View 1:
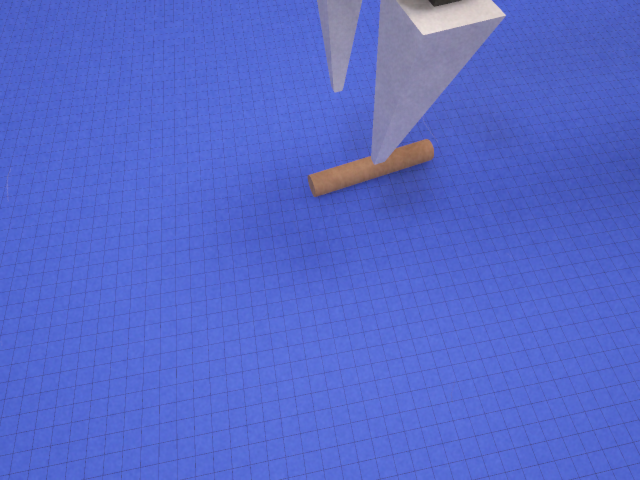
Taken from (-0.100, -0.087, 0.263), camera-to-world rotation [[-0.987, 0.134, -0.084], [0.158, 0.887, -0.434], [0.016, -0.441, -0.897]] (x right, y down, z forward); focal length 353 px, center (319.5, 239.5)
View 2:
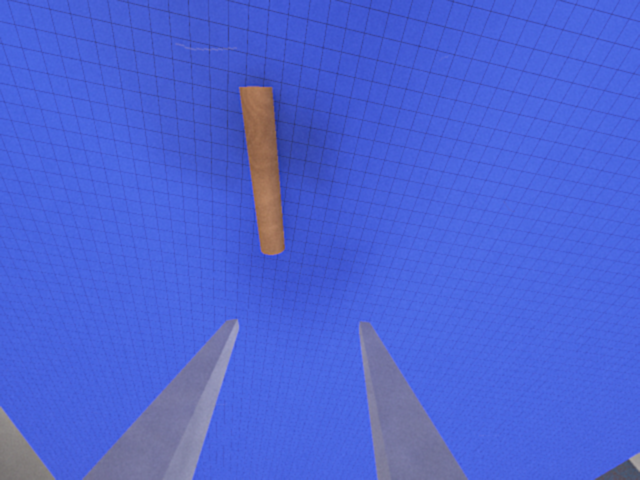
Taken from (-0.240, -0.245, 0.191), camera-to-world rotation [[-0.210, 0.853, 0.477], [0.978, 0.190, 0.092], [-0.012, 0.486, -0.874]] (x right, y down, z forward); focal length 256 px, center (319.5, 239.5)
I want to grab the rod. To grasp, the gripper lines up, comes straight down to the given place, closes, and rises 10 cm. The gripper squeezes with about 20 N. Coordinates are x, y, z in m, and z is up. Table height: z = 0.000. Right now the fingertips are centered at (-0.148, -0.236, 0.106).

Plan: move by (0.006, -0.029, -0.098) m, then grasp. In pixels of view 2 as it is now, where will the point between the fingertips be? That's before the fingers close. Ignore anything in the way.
(272, 229)

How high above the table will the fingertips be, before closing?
0.008 m

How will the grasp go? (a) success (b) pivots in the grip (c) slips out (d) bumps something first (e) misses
a
